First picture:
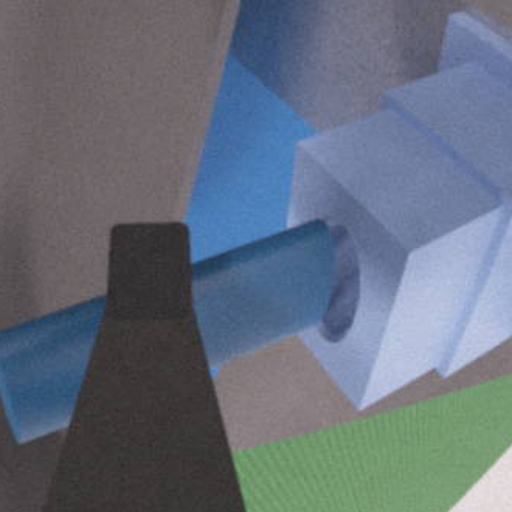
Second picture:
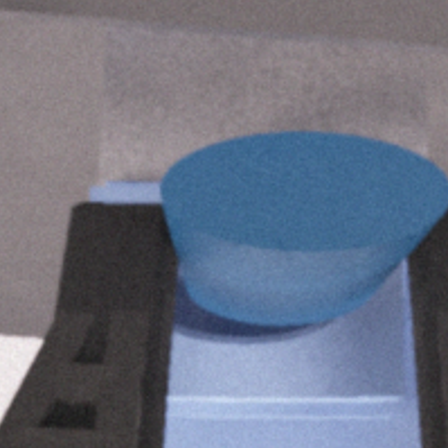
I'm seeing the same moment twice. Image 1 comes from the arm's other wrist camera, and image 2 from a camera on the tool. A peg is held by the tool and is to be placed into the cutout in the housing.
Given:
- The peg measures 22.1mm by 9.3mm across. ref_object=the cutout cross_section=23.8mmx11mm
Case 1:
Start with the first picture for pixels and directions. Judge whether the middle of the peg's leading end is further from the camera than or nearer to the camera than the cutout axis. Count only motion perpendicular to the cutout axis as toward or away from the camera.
Nearer

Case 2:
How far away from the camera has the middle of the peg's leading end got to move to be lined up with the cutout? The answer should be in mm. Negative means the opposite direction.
3.7

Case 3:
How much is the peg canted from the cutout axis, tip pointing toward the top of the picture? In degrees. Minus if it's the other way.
-3

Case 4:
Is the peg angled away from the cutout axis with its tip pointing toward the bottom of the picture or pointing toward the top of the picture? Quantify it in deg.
3° down

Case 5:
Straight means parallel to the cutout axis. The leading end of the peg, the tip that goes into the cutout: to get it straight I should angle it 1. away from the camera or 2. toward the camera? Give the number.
2

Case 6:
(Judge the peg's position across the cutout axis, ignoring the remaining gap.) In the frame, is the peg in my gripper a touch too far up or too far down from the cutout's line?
up

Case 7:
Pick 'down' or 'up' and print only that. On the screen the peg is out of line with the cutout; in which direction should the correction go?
down
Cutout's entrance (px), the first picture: [331, 285]
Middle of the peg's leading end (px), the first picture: [312, 276]
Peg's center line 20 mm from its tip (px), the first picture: [195, 322]
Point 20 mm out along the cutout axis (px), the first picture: [221, 336]
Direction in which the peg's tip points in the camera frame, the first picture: [0.90, -0.30, 0.33]
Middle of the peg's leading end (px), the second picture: [280, 286]
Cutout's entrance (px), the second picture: [243, 291]
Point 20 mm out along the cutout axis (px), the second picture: [235, 267]
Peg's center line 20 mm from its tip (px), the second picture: [288, 256]
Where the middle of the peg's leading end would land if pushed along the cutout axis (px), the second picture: [280, 290]
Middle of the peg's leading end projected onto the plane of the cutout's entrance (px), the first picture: [335, 265]
